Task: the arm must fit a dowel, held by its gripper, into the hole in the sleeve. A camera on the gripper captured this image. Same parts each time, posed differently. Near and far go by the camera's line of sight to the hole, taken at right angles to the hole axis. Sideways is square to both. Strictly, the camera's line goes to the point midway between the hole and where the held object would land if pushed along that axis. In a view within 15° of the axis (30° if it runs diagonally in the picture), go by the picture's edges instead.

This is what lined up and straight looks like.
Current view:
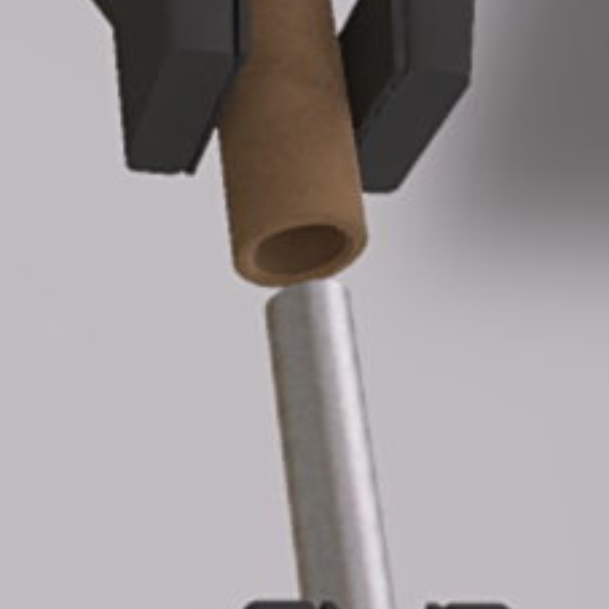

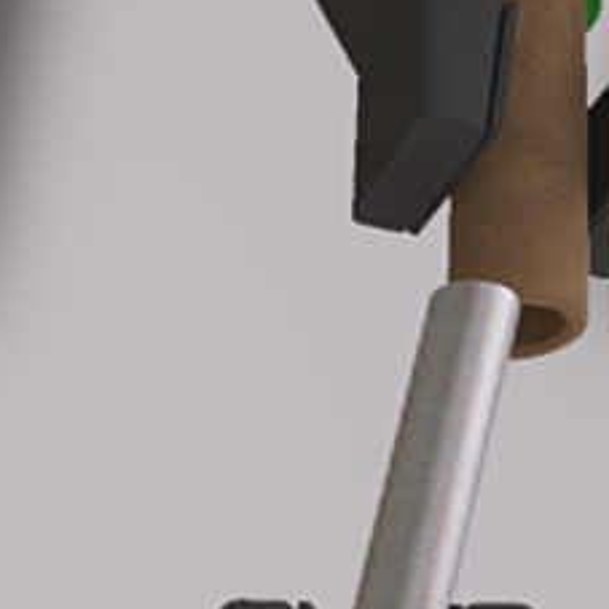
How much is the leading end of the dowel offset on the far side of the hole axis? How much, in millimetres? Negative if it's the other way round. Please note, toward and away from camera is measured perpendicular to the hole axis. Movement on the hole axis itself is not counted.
-11
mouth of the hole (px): (515, 331)

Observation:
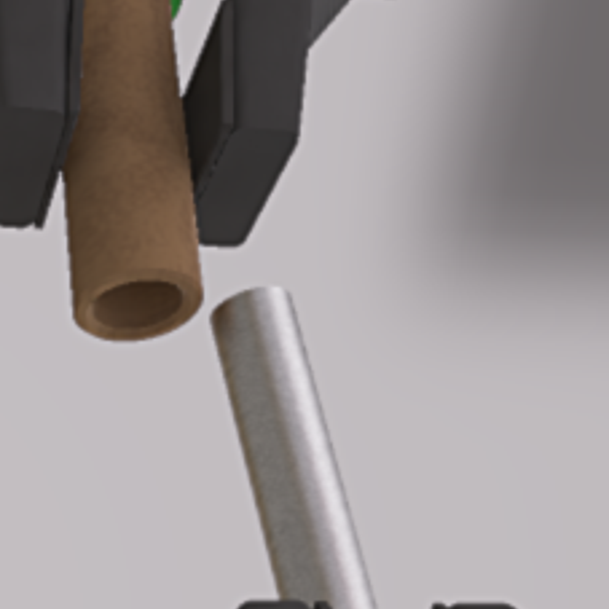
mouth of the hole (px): (137, 309)
